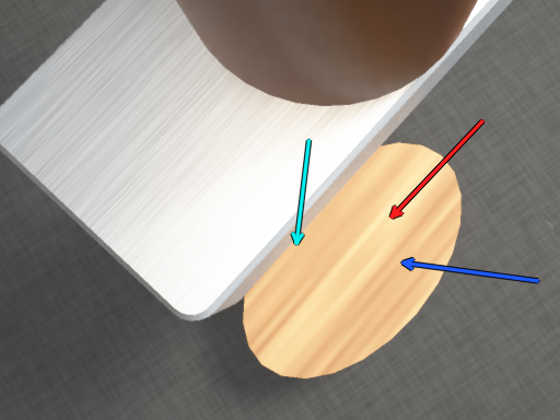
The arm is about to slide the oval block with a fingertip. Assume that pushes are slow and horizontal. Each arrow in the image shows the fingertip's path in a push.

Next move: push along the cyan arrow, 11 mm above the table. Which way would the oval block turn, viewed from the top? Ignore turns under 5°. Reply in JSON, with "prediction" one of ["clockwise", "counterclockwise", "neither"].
{"prediction": "counterclockwise"}
